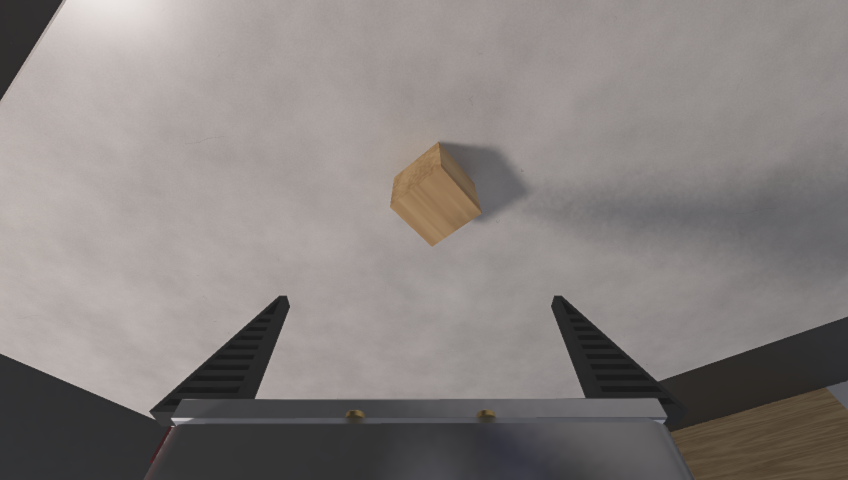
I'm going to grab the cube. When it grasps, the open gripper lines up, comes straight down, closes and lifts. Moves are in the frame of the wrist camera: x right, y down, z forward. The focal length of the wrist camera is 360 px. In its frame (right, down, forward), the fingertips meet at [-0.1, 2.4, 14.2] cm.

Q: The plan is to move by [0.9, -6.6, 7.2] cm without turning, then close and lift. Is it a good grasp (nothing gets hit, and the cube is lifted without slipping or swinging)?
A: No.
